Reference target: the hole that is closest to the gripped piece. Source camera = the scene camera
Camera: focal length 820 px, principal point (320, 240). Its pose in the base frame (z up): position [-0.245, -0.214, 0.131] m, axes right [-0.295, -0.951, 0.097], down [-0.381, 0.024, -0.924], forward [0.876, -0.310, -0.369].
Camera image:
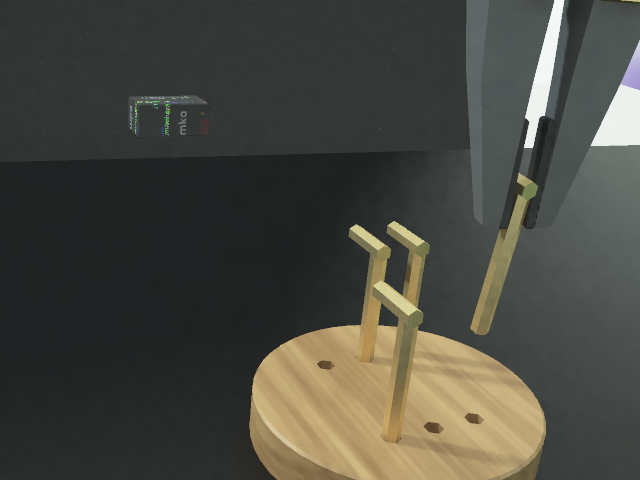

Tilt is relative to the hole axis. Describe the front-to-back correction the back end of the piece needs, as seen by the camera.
Leaning away from the camera
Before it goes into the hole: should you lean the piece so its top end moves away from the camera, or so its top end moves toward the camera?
away
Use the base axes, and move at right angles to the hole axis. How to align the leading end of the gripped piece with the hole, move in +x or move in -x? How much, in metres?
-x, 0.0031 m
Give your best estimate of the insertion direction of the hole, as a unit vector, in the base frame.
[0.00, 0.00, -1.00]
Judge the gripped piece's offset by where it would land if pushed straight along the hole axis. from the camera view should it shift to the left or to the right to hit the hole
to the right
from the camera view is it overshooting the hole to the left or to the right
to the left
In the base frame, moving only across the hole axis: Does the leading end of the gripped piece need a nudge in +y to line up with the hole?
No
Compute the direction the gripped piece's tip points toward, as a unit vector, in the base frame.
[0.09, 0.05, -0.99]
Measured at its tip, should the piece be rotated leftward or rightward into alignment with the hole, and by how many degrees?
Rightward, 5°
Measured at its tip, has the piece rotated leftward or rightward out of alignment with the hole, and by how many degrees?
Leftward, 5°
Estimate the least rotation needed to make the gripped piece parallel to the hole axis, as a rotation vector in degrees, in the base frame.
[-3, 5, 0]
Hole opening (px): (474, 418)
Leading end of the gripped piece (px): (479, 330)
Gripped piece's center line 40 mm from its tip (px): (523, 186)
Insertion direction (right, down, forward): [-0.10, 0.92, 0.37]
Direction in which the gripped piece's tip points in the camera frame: [-0.17, 0.89, 0.43]
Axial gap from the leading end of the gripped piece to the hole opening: 0.0245 m
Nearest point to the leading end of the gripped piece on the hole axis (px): (490, 336)
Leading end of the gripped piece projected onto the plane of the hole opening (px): (463, 412)
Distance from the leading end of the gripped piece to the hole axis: 0.0035 m
